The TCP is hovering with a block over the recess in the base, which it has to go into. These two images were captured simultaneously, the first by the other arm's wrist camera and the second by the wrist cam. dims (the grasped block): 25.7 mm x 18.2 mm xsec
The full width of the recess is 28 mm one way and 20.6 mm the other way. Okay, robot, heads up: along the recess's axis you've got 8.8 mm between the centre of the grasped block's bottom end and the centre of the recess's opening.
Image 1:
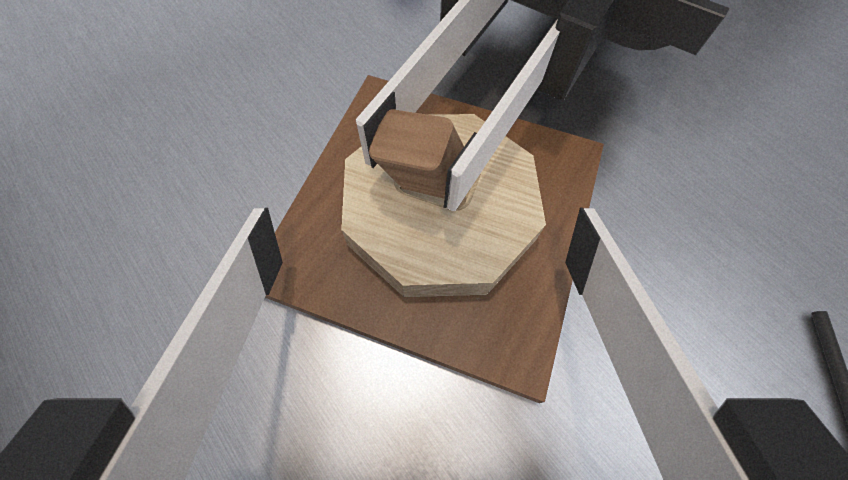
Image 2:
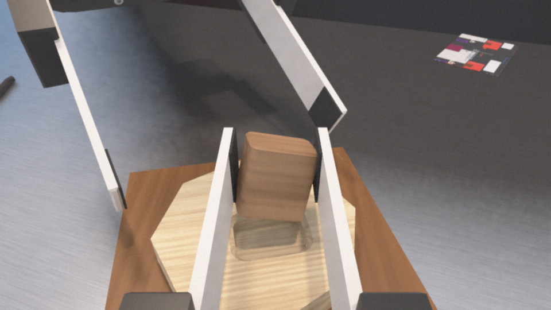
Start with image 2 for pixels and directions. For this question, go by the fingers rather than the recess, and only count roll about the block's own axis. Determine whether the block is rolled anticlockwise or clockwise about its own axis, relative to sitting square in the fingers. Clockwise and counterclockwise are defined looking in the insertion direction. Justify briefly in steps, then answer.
Across its leading end, its midline runs from (236,205) to (297,210)
Square in the fingers, that would run from (236,202) to (298,214)
So it's rolled about 12° anticlockwise
So: anticlockwise
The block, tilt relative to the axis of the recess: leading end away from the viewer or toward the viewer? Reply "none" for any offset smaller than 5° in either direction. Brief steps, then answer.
If it were straight, the block would be seen about 43° from end-on
It's seen about 62° from end-on
Its tail end leans 62 - 43 = 19° away from the viewer, so its leading end points toward the viewer
So: toward
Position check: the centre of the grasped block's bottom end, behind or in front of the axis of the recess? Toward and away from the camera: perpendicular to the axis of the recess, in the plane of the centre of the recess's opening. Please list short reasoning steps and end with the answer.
Image 2: leading end at (267,208), recess at (269,231)
Image 1: leading end at (434,172), recess at (437,177)
Let g be the gap along the axis, d the offset away from image 2's camera, and s the offset to the right in image 2
s ≈ -0.7 mm
In image 2 it looks 8.7 mm out along the axis: 0.64 g + 0.77 d = 8.7
In image 1 it looks 1.6 mm out along the axis: 0.56 g - 0.75 d + 0.36 s = 1.6
Solving: g = 8.7 mm, d = 4.0 mm
So: behind
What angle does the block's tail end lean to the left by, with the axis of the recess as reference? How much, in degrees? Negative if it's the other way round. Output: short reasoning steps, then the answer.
Leading end at (267,208)
20 mm back along its center line: (278,161)
If it were straight, that would be at (267,169)
The difference has a component of 11.5 px to the right
At about 2.77 px/mm, that's 11.5 / 2.77 = 4.2 mm
Its tail end leans asin(4.2 / 20) = 12° that way, so its leading end points to the left
So: -12
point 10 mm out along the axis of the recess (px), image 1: (438,162)
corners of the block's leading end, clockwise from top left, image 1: (413,147), (471,158), (457,200), (398,186)
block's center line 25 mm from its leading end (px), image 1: (411,141)
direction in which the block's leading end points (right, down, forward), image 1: [0.32, 0.25, 0.91]
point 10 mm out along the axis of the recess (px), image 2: (269,214)
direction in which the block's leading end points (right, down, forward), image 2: [-0.21, 0.92, 0.33]
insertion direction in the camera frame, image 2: [-0.01, 0.79, 0.62]
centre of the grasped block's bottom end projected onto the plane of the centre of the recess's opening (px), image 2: (267,223)
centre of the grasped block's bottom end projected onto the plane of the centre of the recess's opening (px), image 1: (433,185)
